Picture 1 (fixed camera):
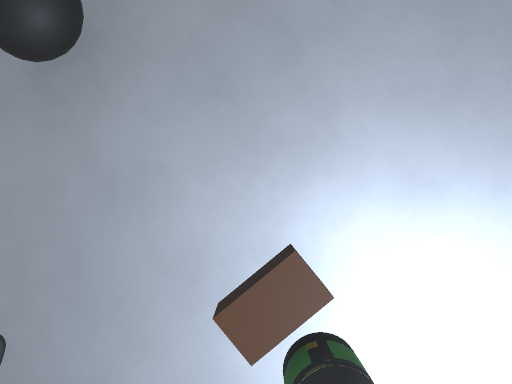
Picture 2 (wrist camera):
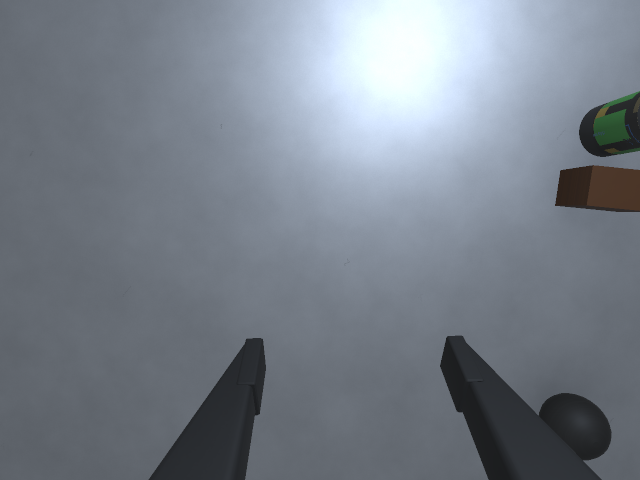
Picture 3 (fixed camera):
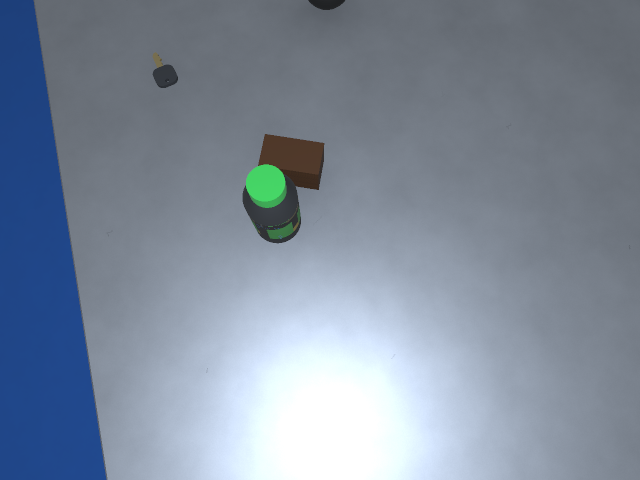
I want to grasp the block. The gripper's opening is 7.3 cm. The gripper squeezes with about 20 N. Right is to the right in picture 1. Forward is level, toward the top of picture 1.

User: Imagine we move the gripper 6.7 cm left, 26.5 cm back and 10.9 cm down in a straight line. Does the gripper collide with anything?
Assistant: Yes
